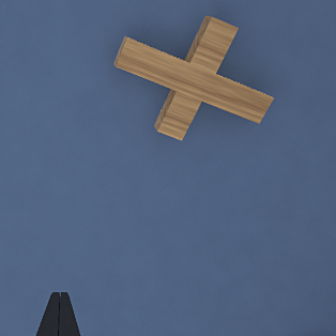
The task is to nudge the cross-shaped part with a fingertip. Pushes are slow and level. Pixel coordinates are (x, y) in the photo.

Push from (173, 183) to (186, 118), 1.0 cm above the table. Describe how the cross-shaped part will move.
It slides along with almost no turn.
